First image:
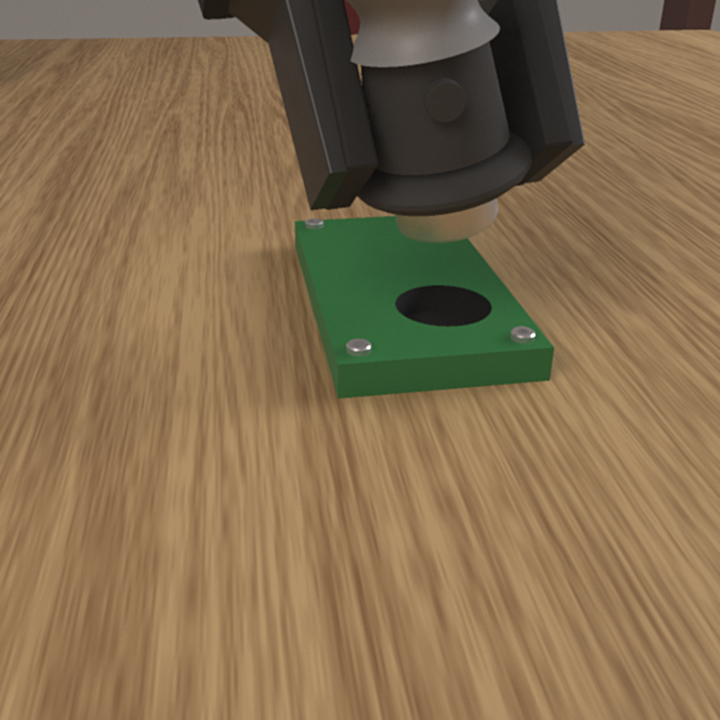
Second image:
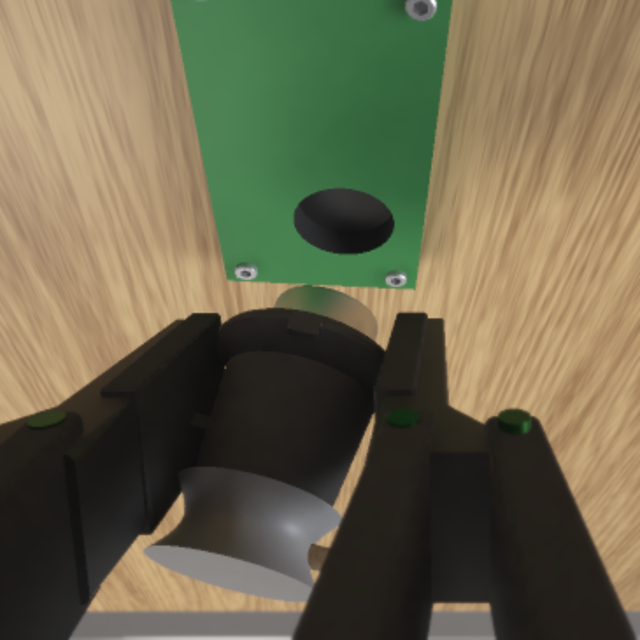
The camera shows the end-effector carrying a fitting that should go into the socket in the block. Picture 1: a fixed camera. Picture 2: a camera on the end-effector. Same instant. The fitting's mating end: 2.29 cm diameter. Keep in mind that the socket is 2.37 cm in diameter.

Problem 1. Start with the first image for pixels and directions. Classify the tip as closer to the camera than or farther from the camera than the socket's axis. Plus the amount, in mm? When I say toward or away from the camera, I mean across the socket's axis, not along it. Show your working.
The first image: tip at (447, 219), socket at (443, 304)
The second image: tip at (328, 314), socket at (344, 223)
Let g be the gap along the axis, d the offset away from the first image's camera, and s the offset to the right in the first image
s ≈ -0.2 mm
In the first image it looks 19.2 mm out along the axis: 0.9 g + 0.43 d = 19.2
In the second image it looks 20.1 mm out along the axis: 0.75 g - 0.65 d + 0.14 s = 20.1
Solving: g = 23.3 mm, d = -4.1 mm
Final answer: closer, 4.1 mm
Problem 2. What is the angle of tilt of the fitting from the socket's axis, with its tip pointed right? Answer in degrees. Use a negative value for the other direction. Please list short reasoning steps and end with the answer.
Tip at (447, 219)
30 mm back along its center line: (429, 89)
If it were straight, that would be at (455, 82)
The difference has a component of 26.1 px left
At about 4.84 px/mm, that's 26.1 / 4.84 = 5.4 mm
Its tail end leans asin(5.4 / 30) = 10° that way, so its tip points right
Final answer: 10
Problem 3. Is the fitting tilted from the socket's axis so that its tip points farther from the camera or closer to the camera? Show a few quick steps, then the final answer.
If it were straight, the fitting would be seen about 71° from end-on
It's seen about 64° from end-on
Its tail end leans 71 - 64 = 7° closer to the camera, so its tip points farther from the camera
Final answer: farther
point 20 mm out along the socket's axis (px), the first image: (448, 227)
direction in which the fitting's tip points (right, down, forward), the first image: [0.19, 0.80, 0.57]
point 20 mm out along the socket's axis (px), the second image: (336, 291)
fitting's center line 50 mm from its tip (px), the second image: (237, 561)
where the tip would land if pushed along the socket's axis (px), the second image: (338, 233)
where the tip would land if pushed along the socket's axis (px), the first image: (441, 312)
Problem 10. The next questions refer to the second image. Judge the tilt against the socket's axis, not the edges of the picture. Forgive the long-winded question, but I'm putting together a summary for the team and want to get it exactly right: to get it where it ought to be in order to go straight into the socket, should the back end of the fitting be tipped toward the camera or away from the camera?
Toward
